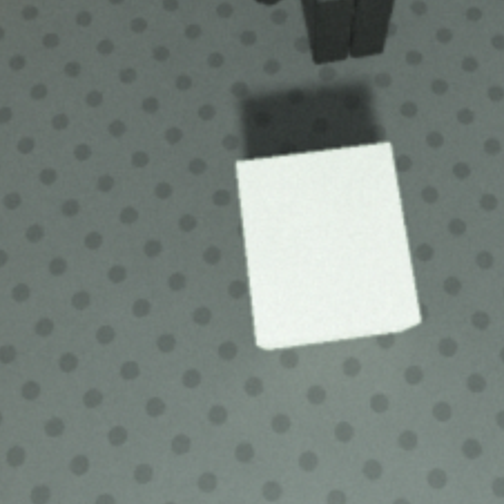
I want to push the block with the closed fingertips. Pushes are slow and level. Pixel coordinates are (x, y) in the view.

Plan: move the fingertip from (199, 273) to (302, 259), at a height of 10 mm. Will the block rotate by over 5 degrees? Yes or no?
No
